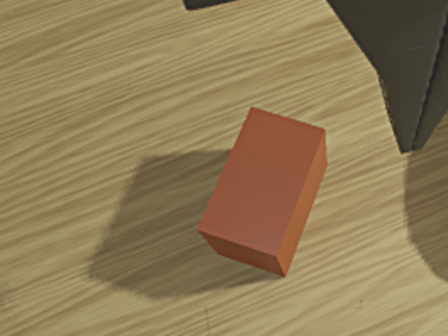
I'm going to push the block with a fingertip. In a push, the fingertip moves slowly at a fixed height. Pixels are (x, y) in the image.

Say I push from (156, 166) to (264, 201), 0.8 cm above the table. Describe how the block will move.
It slides along with almost no turn.

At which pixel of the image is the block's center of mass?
(268, 194)

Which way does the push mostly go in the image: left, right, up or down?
right
